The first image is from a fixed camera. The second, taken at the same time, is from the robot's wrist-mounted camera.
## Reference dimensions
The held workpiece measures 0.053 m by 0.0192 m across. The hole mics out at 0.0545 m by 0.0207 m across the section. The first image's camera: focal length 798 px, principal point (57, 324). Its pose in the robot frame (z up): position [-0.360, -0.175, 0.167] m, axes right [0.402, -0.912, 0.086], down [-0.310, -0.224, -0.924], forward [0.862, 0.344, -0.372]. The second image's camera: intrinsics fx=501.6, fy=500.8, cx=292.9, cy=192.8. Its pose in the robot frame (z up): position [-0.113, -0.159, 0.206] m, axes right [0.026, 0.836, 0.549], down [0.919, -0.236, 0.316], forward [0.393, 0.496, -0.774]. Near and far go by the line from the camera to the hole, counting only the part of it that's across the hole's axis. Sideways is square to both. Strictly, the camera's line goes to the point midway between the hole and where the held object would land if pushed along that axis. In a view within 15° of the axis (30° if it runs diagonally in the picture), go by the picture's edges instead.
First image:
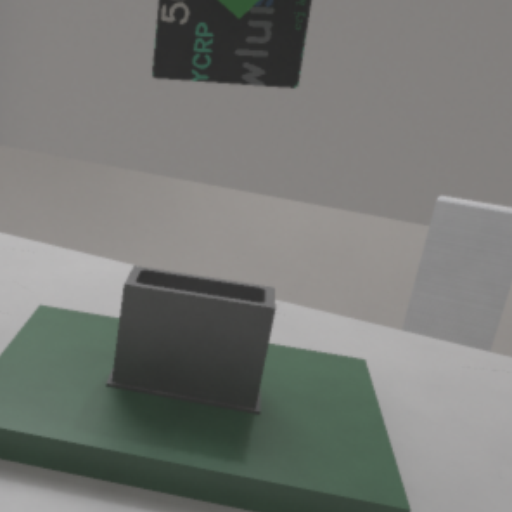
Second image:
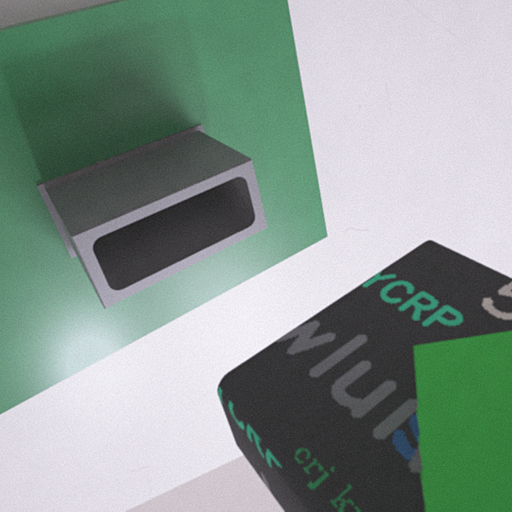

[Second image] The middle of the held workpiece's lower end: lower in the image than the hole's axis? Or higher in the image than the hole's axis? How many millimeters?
Higher, 8.1 mm
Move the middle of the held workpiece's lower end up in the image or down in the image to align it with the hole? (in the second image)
Down
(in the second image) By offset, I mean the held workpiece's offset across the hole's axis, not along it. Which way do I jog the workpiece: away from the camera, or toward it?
away
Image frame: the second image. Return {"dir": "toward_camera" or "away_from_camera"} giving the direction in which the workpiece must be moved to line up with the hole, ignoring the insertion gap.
{"dir": "away_from_camera"}
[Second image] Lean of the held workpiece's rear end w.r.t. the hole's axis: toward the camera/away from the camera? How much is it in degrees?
Away, 1°
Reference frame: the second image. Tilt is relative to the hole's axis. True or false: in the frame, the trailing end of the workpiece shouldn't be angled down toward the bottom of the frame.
False
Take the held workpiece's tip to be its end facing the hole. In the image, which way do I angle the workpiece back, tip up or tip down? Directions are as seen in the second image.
Tip up
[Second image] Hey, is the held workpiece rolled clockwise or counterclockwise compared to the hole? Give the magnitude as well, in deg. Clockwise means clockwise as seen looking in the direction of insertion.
0°
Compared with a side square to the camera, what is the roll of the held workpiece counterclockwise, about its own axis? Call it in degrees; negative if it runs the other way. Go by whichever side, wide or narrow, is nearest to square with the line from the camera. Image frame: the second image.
-29
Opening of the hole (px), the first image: (200, 285)
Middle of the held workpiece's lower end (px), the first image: (224, 81)
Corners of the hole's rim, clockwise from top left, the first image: (141, 269), (265, 288), (265, 303), (134, 282)
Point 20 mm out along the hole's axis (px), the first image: (208, 240)
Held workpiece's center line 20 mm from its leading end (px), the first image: (231, 24)
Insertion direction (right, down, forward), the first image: [-0.09, 0.92, 0.37]
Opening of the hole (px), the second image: (181, 231)
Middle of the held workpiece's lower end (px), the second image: (342, 334)
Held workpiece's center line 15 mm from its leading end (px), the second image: (399, 379)
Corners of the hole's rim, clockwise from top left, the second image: (88, 241), (244, 173), (257, 223), (112, 294)
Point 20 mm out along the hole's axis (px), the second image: (206, 256)
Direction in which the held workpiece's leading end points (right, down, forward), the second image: [-0.58, -0.30, 0.76]
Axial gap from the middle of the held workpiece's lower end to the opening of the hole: 84.1 mm
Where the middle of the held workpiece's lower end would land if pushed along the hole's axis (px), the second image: (180, 196)
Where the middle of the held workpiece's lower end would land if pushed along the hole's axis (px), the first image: (190, 293)
